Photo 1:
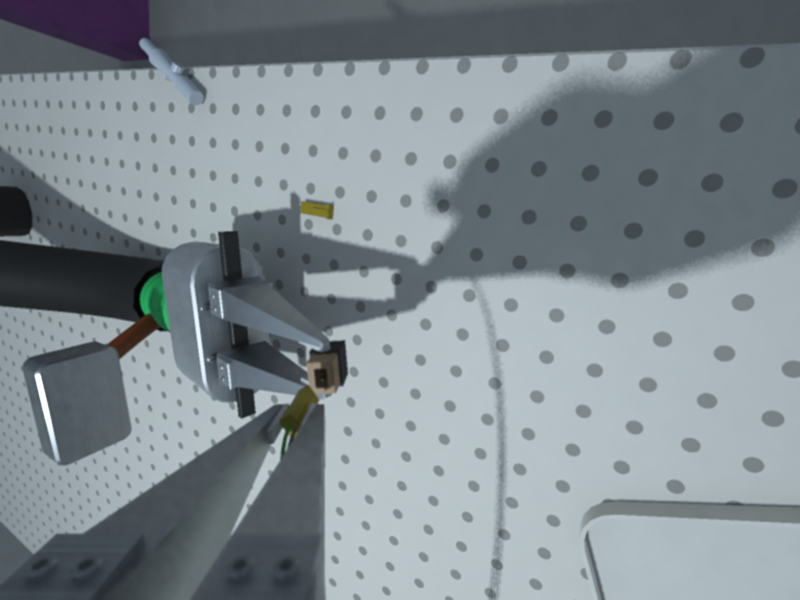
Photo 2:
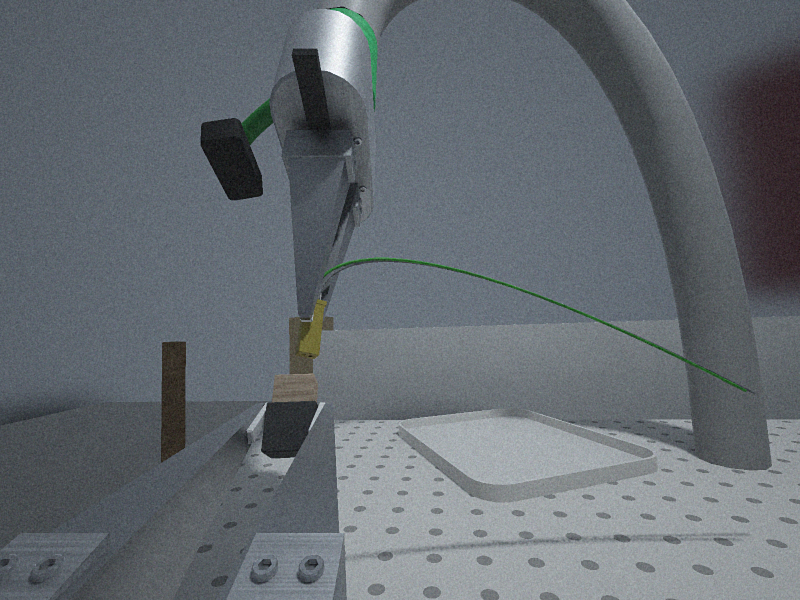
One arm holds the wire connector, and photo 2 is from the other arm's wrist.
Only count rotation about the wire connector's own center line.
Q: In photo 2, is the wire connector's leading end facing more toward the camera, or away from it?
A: toward

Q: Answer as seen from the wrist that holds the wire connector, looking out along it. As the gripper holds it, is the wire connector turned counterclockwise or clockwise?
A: counterclockwise

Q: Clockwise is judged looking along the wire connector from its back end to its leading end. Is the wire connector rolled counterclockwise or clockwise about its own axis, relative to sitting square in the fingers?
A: counterclockwise

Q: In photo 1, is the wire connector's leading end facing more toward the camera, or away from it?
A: away
